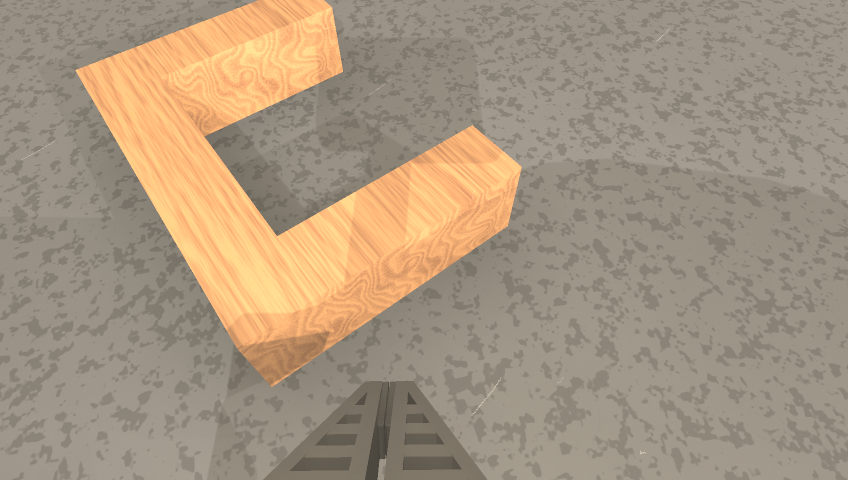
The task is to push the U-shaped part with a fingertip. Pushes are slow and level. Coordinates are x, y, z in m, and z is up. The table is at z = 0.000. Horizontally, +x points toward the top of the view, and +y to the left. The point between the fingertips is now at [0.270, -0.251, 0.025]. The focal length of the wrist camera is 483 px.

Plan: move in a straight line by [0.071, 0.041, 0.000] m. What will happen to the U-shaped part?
It slides along with almost no turn.

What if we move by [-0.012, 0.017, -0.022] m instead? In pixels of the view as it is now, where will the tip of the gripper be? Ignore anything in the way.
[335, 459]
